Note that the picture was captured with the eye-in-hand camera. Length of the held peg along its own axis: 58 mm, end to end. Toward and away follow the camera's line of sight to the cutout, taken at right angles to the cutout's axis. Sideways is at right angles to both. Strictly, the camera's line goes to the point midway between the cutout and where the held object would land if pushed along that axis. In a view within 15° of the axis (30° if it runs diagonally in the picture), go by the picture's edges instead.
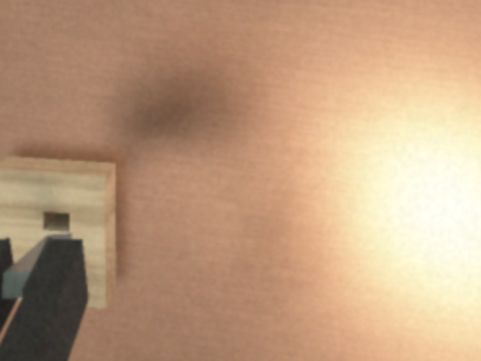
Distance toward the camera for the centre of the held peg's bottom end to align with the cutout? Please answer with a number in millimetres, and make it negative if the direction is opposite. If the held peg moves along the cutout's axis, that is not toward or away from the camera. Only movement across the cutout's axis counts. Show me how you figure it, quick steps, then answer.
Leading end at x=60, y=243, cutout at x=56, y=222
Gap along the axis ≈ 6.2 mm
Pushed straight in, it lands at x=66, y=234
Its miss has a component of 3.0 px away from the camera
Scale that way ≈ 2.56 px/mm
Offset = 3.0 / 2.56 = 1.2 mm
So: 1.2
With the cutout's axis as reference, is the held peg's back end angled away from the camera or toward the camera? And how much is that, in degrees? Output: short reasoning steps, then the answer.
If it were straight, the held peg would be seen about 35° from end-on
It's seen about 13° from end-on
Its back end leans 35 - 13 = 22° toward the camera, so its leading end points away from the camera
So: toward, 22 degrees
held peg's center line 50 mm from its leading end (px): x=27, y=277
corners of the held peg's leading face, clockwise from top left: x=47, y=234, x=72, y=233, x=72, y=251, x=47, y=252
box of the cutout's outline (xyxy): [42, 212, 69, 232]
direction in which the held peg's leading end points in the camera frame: [-0.14, 0.14, 0.98]
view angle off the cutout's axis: 34 degrees
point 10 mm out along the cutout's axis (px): x=44, y=236
